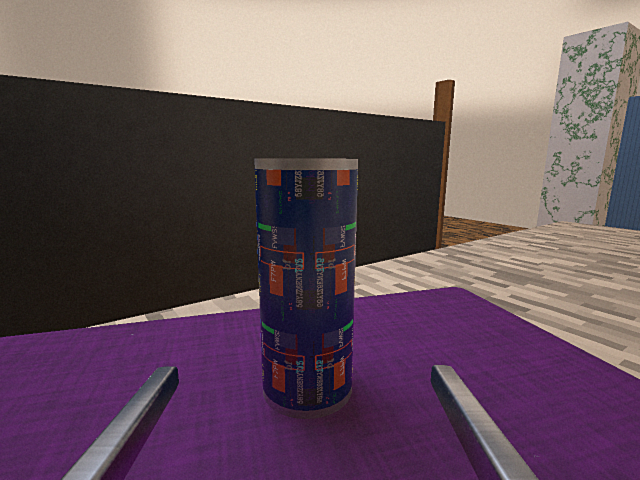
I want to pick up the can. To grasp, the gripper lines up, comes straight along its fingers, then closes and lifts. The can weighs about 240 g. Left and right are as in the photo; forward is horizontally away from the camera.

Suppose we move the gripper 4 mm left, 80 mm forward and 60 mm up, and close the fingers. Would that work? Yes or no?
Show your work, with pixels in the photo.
Open fingertips: [222, 172] and [382, 173]
Their height above the table: 127 mm
Way in: clear.
The fingers overlap it by 19 mm from their tips.
Width at the pads: 50 mm
Once gripped, the pads press on it about 15° from head-on.
Weight: about 240 g
Center of mass: [307, 281]
The pads can hold that.
Answer: Yes
